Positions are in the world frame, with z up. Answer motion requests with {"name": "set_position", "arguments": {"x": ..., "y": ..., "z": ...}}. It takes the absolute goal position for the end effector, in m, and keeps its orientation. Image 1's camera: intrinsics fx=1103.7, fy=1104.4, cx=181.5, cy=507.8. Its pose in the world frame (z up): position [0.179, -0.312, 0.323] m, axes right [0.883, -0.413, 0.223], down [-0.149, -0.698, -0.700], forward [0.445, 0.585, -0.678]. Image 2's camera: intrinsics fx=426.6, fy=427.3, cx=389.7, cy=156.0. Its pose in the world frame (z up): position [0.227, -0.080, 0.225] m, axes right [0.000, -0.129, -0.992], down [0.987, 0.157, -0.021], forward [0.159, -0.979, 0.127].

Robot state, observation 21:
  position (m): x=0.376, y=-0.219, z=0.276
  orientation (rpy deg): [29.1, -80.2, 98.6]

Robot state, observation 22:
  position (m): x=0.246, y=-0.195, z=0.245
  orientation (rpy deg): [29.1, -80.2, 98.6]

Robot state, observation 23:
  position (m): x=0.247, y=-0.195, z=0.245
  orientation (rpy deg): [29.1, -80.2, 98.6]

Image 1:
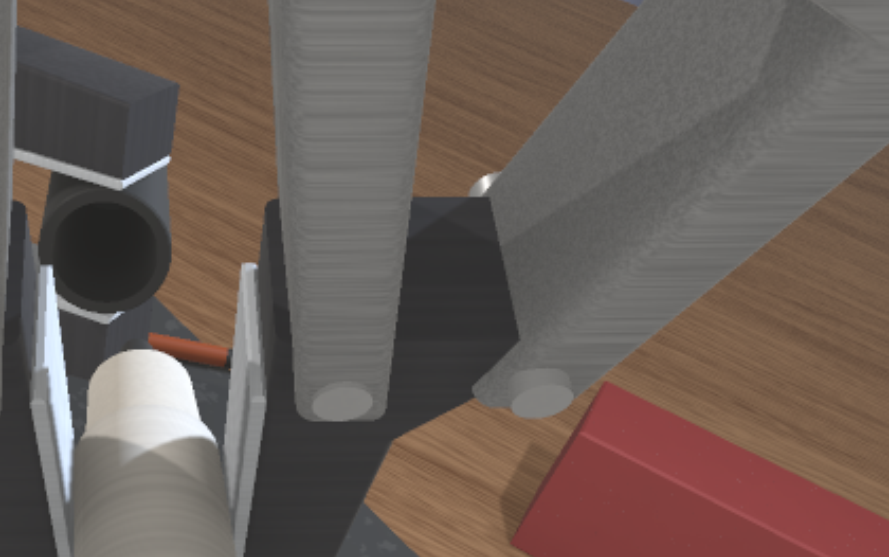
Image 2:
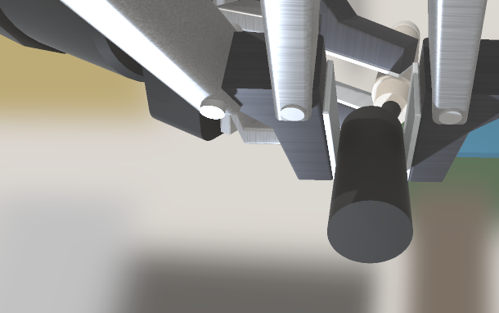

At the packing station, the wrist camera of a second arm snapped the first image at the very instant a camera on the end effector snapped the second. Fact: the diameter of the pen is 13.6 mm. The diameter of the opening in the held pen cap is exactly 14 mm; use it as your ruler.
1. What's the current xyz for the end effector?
x=0.247, y=-0.195, z=0.245
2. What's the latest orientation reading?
[29.1, -80.2, 98.6]
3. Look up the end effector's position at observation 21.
x=0.376, y=-0.219, z=0.276
